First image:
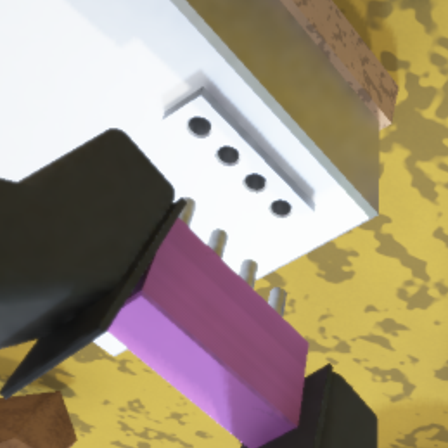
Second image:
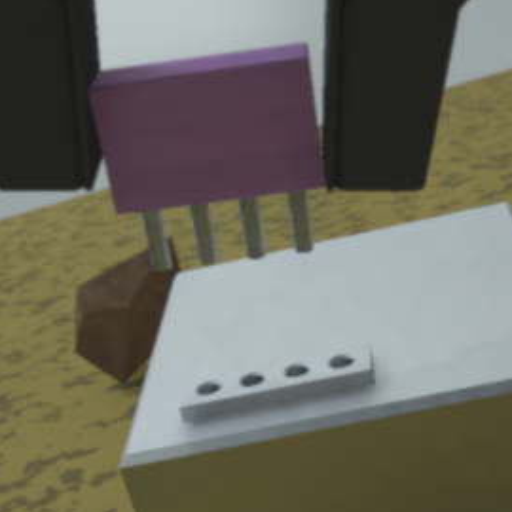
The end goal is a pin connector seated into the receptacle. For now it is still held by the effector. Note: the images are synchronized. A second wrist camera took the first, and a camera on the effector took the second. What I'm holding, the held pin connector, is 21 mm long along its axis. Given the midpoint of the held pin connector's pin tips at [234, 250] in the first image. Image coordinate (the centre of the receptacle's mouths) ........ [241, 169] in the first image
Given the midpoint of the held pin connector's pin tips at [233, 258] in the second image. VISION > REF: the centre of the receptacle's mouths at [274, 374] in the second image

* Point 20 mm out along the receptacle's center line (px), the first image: [220, 279]
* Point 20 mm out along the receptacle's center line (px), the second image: [228, 209]
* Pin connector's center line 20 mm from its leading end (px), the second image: [201, 75]
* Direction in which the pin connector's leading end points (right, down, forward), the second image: [0.14, 0.89, 0.44]
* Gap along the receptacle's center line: 14.8 mm
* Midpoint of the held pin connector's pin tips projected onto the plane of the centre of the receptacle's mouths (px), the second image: [267, 377]
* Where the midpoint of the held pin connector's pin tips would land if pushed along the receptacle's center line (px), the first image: [248, 172]
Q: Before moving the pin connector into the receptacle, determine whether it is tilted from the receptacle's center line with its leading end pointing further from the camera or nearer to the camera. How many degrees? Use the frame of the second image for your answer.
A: Further, 4 deg
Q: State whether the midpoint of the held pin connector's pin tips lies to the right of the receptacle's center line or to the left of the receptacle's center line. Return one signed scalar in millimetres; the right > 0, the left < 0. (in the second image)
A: -0.9
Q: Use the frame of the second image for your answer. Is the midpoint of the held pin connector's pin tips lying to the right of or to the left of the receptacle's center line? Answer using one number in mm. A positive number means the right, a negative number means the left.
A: -0.9
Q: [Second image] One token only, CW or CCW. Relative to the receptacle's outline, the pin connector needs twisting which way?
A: CW
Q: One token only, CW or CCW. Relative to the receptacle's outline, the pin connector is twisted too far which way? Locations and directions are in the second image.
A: CCW
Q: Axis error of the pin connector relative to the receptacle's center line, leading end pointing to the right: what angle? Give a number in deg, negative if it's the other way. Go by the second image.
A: -6
